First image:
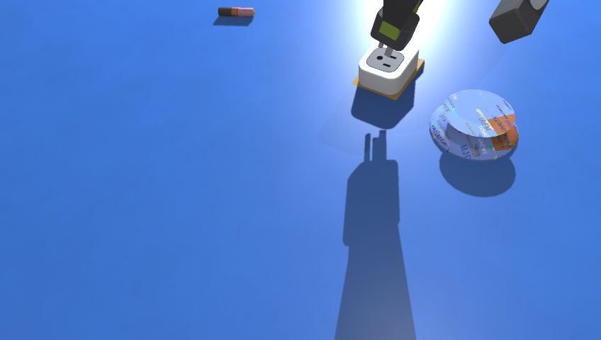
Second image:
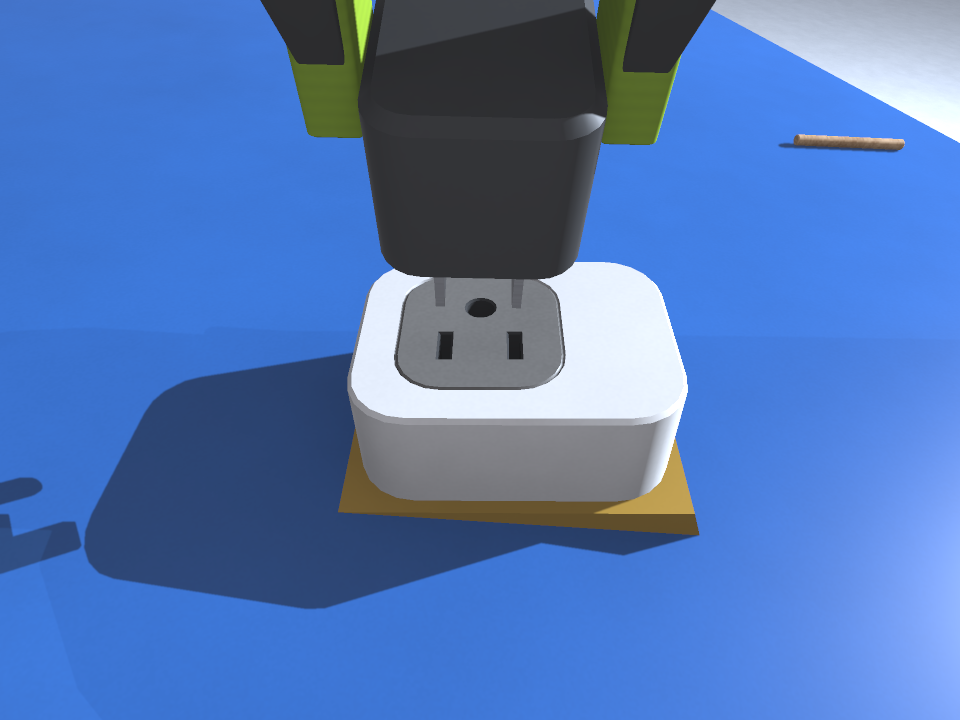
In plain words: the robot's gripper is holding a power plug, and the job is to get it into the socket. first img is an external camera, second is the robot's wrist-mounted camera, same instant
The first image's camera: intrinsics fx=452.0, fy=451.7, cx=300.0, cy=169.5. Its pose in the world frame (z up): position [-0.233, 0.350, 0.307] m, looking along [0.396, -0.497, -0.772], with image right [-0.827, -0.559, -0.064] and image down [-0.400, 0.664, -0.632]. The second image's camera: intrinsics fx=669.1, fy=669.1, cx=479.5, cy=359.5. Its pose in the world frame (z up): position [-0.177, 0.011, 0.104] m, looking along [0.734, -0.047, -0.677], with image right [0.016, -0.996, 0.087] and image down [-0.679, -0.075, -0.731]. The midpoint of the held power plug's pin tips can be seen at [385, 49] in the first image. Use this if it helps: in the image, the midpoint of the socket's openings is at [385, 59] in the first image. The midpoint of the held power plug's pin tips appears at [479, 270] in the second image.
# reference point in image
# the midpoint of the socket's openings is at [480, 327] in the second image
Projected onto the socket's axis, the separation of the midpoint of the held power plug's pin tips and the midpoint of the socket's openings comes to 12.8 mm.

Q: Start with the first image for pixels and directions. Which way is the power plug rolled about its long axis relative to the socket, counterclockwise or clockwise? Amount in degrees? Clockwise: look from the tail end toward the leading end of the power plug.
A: 0 degrees

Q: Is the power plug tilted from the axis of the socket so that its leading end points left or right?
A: Left

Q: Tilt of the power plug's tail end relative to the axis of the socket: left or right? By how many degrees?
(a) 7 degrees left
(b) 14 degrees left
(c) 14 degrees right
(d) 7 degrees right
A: c

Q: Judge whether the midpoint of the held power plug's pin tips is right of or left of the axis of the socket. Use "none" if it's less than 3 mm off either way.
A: none

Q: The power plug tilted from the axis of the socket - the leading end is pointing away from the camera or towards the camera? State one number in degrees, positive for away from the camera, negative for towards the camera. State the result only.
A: 5

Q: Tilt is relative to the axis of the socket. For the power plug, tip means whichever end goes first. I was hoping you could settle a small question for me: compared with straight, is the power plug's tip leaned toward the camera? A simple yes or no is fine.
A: No

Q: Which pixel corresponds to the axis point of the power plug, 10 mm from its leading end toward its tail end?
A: [388, 42]

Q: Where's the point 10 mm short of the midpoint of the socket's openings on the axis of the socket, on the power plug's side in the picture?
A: [385, 51]

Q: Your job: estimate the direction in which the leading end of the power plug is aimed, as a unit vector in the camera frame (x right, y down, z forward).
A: [-0.11, 0.47, 0.88]

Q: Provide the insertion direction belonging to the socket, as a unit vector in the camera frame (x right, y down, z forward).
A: [0.12, 0.56, 0.82]

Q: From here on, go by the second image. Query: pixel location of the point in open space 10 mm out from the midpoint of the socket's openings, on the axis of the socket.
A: [479, 283]

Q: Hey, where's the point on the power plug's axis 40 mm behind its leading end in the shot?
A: [483, 59]

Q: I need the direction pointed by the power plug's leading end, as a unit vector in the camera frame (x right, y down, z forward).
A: [-0.02, 0.54, 0.84]

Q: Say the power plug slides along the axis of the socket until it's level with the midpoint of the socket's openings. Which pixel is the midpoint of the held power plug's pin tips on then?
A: [480, 326]

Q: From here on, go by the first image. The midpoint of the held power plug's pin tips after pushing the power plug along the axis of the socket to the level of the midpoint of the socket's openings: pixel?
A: [385, 59]

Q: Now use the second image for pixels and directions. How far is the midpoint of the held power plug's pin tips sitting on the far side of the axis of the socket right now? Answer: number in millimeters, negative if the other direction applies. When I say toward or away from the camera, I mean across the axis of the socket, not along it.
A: 0
